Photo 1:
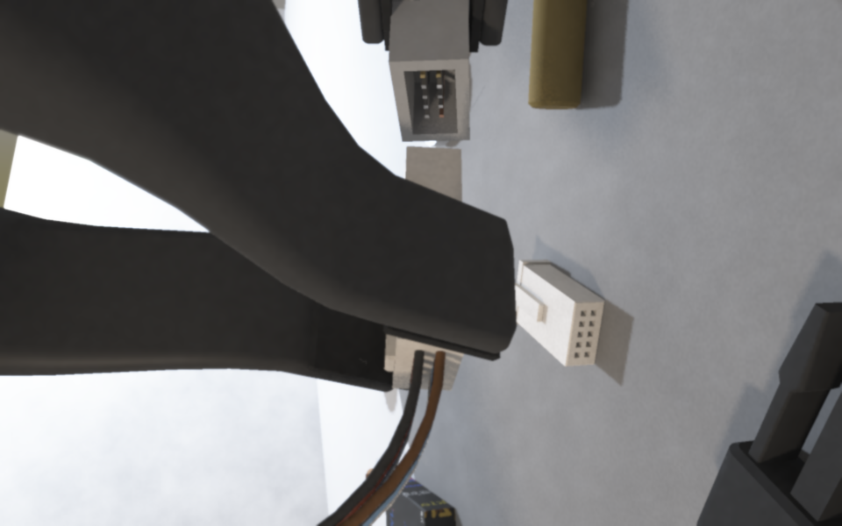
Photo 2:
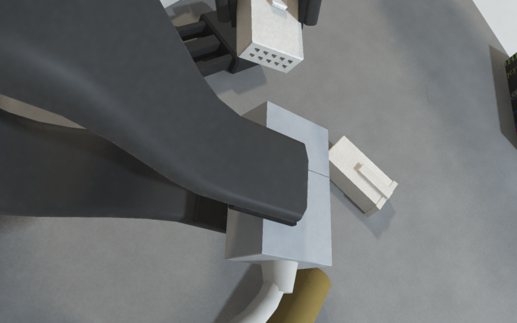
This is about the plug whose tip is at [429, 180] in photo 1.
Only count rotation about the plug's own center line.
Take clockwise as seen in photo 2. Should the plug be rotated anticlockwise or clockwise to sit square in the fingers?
anticlockwise

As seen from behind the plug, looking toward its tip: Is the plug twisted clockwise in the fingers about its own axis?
no

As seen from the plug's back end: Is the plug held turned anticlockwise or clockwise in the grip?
anticlockwise

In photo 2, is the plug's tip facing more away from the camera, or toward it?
toward

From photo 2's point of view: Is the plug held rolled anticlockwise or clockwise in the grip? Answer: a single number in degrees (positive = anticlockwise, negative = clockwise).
-32
